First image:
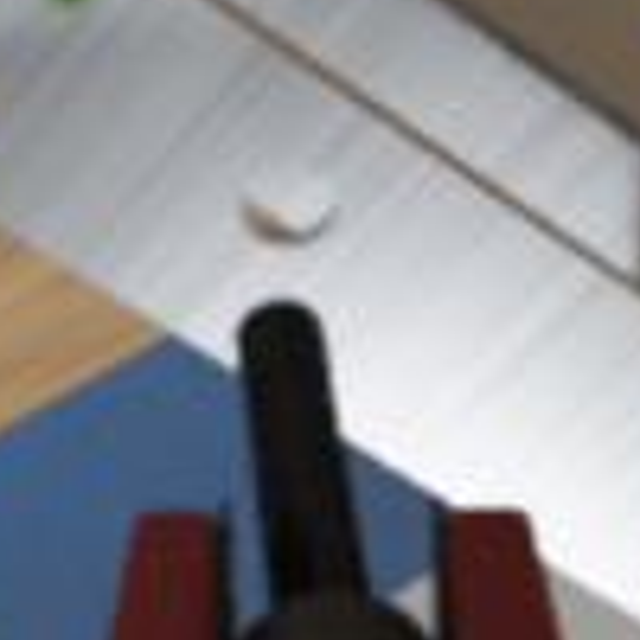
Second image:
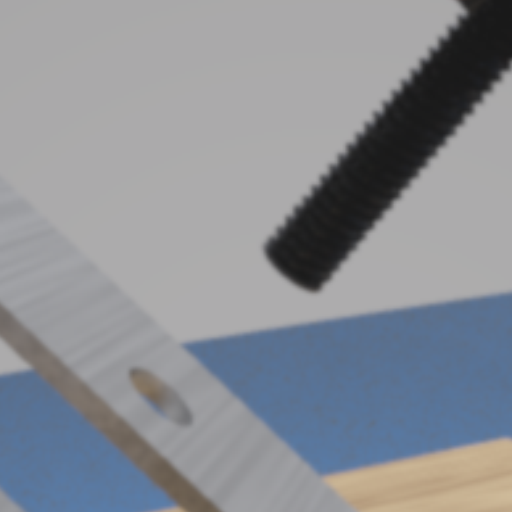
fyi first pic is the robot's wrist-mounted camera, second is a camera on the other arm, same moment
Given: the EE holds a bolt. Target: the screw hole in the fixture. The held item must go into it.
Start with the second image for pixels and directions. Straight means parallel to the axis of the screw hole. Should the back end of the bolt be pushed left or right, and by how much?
Right, 3°
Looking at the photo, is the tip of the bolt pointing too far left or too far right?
It's pointing too far right.
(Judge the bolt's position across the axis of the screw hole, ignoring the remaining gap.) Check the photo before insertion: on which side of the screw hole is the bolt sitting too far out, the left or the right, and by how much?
The right, 0.9 mm
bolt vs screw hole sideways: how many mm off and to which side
0.9 mm, right
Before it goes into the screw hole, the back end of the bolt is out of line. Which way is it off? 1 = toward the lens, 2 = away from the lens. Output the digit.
1
